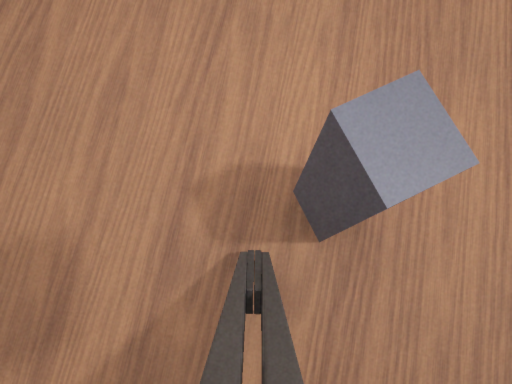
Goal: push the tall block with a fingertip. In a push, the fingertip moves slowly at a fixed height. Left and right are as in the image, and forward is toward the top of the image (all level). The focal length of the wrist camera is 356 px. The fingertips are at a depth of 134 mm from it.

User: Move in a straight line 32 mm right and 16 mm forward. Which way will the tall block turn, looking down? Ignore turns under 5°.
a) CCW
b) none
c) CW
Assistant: a
